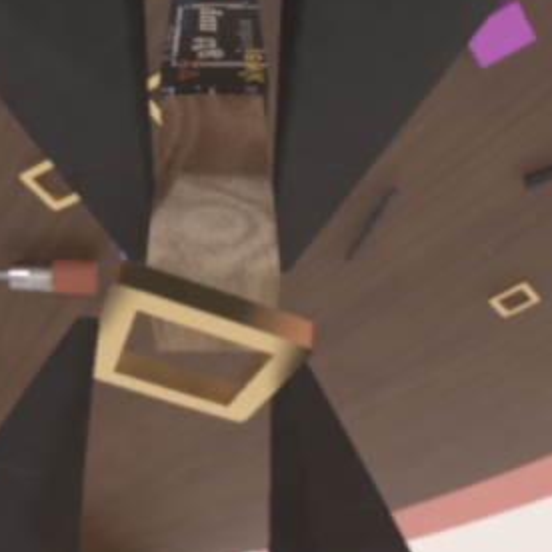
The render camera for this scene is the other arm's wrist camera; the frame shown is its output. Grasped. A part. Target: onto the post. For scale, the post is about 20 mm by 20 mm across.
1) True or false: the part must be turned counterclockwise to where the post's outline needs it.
True

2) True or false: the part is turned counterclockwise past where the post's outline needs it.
False

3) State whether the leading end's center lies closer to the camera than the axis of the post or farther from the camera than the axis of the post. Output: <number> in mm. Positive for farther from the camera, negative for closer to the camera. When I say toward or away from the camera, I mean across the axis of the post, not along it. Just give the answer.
0

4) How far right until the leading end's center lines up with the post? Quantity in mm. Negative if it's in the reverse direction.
3

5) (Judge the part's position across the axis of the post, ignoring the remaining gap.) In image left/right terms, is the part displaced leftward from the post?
Yes

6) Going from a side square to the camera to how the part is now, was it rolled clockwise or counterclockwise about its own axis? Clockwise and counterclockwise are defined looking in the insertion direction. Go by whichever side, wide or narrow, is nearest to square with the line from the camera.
clockwise

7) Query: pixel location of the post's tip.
(213, 318)

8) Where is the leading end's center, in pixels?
(193, 339)

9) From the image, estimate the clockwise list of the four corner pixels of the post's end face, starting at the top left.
(145, 281), (280, 281), (269, 350), (156, 350)

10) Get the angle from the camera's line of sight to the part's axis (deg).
59

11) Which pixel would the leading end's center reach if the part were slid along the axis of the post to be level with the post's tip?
(193, 319)

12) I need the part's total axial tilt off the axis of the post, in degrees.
10
